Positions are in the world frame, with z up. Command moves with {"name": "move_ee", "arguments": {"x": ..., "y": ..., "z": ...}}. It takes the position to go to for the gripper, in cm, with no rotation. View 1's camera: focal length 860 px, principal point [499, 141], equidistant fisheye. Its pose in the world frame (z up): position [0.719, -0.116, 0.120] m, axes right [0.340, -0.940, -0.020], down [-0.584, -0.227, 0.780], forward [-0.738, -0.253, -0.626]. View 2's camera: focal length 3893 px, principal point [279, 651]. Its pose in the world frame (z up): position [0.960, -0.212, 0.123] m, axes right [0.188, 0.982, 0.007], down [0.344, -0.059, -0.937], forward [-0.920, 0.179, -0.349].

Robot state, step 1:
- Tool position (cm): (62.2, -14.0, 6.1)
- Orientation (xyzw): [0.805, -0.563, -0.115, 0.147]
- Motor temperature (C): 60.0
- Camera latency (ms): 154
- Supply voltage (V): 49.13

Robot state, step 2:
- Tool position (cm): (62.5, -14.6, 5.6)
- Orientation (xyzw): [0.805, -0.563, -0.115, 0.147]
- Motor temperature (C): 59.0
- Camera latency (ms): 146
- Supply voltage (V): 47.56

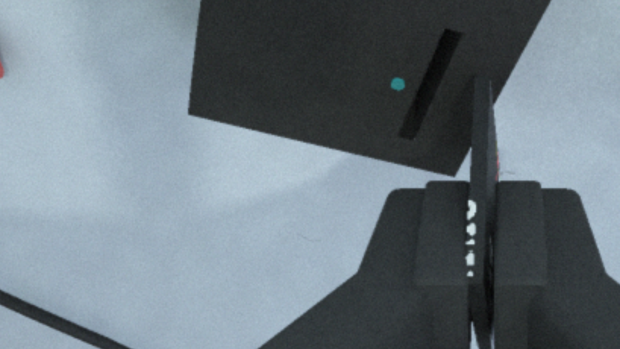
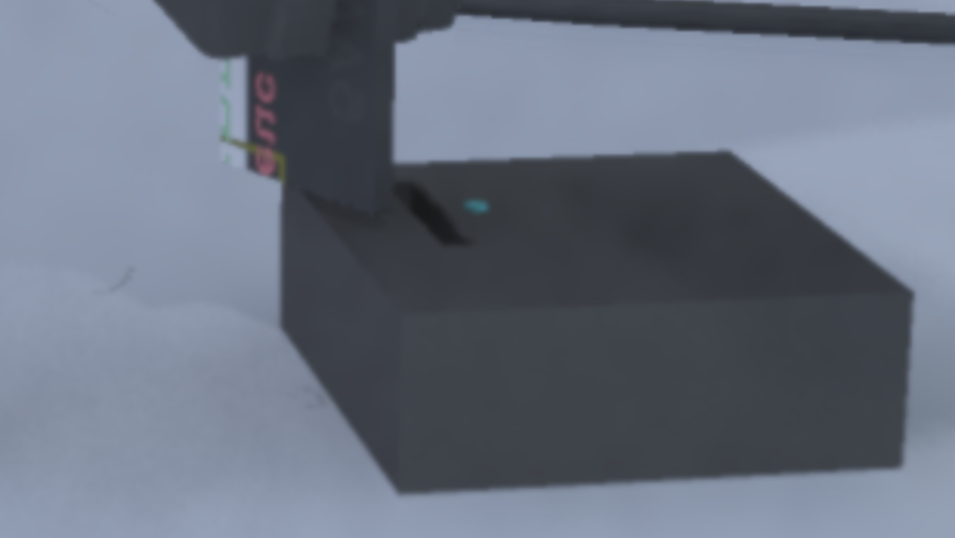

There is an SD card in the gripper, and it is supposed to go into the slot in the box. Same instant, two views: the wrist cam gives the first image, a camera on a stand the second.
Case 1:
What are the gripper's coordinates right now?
(62.5, -14.6, 5.6)

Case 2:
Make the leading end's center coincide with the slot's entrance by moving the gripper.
{"name": "move_ee", "arguments": {"x": 62.9, "y": -13.6, "z": 5.4}}

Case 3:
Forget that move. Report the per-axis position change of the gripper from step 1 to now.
(0.3, -0.6, -0.5)

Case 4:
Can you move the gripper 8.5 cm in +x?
{"name": "move_ee", "arguments": {"x": 71.0, "y": -14.6, "z": 5.6}}
